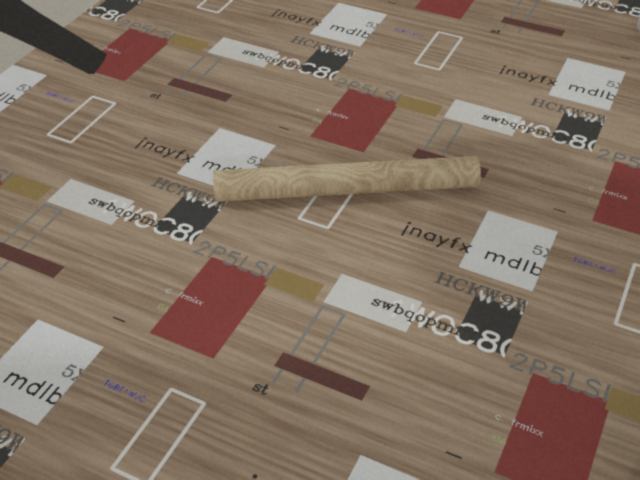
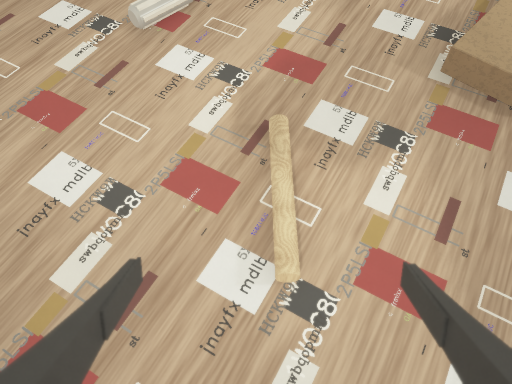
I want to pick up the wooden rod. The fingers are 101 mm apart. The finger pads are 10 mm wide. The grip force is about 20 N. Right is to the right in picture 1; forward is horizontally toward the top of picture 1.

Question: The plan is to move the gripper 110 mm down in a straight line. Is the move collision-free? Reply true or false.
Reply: false
